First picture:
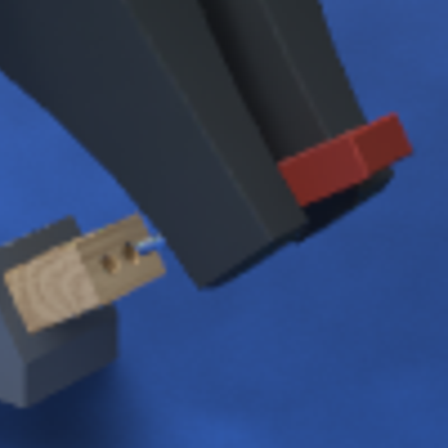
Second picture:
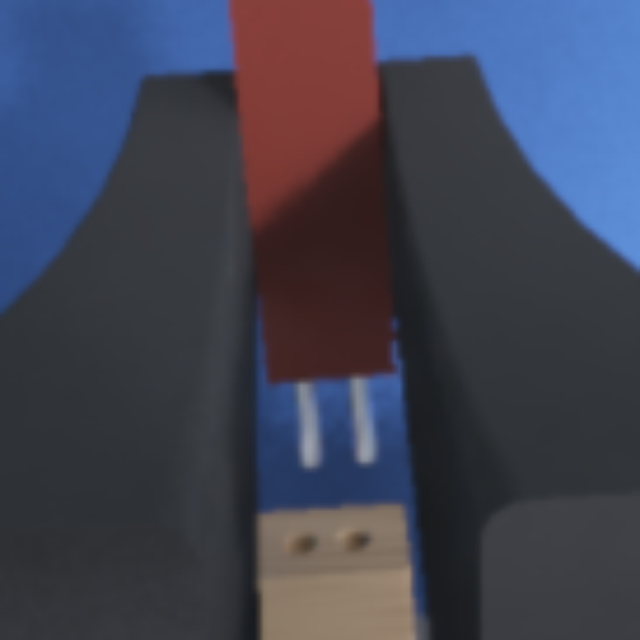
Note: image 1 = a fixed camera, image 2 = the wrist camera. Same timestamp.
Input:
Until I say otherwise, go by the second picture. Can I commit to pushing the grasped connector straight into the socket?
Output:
No. Move the grasped connector 1.3 mm left. Then slide it straight in.

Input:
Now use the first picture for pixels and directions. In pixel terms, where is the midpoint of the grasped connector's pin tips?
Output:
[152, 243]

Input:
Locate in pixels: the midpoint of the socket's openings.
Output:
[120, 258]

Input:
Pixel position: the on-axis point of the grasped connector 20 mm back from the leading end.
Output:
[281, 187]

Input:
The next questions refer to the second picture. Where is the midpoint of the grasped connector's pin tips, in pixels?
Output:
[338, 458]

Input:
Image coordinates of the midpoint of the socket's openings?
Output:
[326, 541]

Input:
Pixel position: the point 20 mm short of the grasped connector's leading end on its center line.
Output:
[315, 176]

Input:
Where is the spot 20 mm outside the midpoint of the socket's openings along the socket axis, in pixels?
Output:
[302, 271]

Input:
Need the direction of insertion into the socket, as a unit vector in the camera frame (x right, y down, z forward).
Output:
[0.08, 0.93, 0.37]

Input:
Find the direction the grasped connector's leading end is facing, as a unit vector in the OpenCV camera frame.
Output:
[0.08, 0.92, 0.38]

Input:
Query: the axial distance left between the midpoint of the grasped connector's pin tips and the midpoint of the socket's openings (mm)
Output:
6.5

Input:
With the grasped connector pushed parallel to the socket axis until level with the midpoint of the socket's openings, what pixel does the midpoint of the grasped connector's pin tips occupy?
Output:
[345, 541]

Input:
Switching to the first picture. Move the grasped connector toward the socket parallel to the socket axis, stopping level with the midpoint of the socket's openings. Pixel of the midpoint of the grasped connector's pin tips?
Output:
[112, 260]
